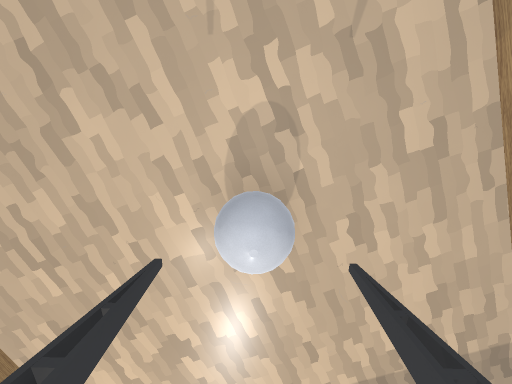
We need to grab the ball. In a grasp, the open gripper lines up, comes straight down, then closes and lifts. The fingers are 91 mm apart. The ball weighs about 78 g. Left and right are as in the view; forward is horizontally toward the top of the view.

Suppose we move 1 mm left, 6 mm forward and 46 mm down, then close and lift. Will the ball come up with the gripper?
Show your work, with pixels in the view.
Open fingertips: (190, 215) and (320, 218)
Their height above the table: 44 mm
Way in: clear.
The fingers overlap it by 14 mm from their tips.
They meet a corner or a slope.
That's too steep for friction to hold.
Answer: No
